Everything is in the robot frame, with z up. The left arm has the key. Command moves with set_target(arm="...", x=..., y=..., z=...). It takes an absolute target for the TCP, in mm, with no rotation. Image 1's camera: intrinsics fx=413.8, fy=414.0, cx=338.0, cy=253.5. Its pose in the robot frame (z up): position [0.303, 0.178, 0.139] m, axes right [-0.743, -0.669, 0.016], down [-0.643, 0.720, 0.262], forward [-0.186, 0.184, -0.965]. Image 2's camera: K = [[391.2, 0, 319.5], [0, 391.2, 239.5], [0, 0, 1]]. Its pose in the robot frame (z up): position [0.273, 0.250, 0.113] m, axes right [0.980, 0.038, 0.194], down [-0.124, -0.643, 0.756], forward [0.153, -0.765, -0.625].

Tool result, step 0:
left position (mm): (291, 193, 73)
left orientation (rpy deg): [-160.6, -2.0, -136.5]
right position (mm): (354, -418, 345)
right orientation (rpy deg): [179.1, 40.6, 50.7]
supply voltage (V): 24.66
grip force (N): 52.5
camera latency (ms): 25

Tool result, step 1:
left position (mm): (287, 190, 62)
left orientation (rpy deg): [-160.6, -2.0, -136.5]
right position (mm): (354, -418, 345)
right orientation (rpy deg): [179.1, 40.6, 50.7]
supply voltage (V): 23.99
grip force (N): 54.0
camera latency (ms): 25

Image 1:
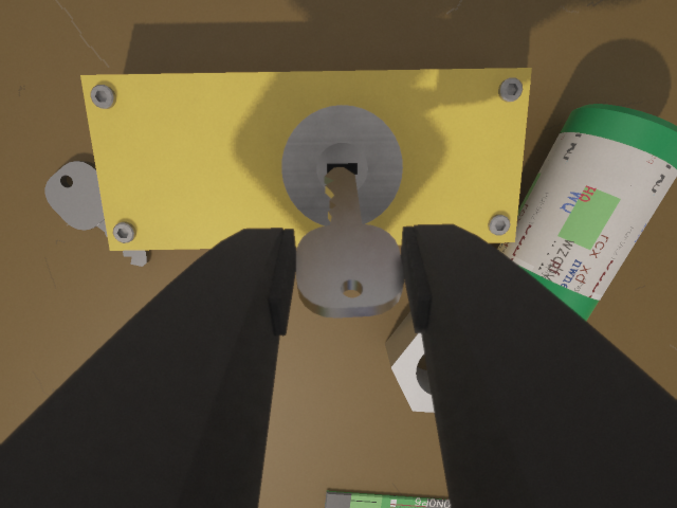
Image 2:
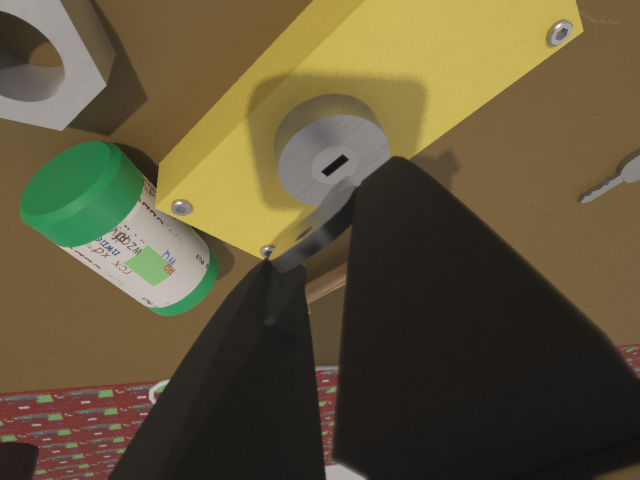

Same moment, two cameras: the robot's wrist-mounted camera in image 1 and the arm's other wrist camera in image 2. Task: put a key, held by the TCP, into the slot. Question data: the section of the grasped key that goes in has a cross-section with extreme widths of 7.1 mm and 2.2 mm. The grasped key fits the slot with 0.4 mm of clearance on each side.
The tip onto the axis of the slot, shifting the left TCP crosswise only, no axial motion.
set_target(arm="left", x=286, y=189, z=62)

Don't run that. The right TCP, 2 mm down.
set_target(arm="right", x=354, y=-418, z=343)
